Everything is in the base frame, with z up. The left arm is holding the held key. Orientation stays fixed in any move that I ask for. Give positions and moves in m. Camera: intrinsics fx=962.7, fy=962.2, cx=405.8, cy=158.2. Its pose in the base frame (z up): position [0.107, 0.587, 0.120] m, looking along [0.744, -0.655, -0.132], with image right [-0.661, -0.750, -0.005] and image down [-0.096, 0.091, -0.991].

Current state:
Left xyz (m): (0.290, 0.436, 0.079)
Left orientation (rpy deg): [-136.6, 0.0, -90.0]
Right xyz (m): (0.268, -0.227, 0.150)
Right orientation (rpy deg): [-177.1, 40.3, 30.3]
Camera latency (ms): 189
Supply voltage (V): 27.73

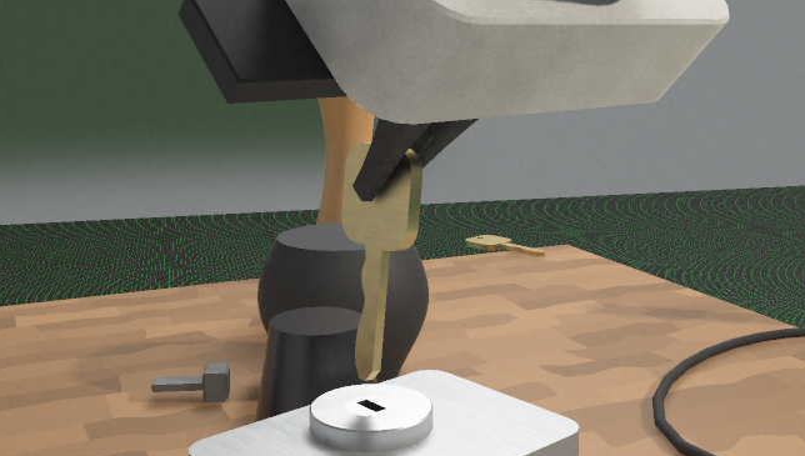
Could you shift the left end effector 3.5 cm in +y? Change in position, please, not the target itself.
(0.000, 0.035, 0.000)
